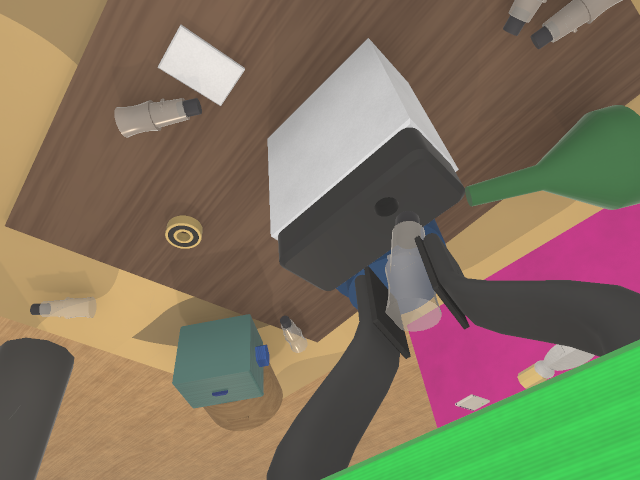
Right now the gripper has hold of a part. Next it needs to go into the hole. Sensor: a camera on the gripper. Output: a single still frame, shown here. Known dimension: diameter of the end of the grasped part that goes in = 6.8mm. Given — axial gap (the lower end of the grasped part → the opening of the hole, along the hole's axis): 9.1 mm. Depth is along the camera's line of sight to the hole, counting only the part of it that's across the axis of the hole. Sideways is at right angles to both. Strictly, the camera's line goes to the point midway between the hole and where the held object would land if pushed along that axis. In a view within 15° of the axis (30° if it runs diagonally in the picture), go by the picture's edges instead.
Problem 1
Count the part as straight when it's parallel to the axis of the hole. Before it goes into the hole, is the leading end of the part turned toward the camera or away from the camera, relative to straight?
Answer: away
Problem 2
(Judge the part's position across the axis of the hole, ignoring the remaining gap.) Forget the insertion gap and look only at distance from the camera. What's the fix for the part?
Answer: Move it away from the camera.
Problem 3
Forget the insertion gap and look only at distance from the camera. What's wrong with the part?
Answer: Too close to the camera.
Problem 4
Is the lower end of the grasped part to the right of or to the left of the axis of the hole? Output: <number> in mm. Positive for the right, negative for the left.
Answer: 4.6
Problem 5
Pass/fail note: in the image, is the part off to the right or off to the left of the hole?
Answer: Off to the right
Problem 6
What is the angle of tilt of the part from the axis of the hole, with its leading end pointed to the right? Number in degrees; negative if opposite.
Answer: 11
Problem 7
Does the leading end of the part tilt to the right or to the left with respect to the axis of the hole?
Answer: Right
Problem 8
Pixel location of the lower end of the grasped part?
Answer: [407, 219]
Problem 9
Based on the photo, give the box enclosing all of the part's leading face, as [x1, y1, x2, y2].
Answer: [395, 210, 419, 228]
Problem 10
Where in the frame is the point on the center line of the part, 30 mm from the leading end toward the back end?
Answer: [412, 300]
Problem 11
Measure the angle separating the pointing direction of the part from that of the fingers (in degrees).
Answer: 15°
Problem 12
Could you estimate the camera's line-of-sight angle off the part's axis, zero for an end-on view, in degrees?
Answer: 41°
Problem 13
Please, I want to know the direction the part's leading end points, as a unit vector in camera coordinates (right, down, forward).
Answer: [0.11, -0.69, 0.72]
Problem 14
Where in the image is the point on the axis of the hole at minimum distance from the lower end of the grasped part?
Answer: [393, 226]
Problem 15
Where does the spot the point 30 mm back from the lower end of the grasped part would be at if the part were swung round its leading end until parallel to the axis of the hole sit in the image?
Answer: [438, 301]
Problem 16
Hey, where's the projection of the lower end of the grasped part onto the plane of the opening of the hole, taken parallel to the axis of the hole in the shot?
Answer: [400, 199]
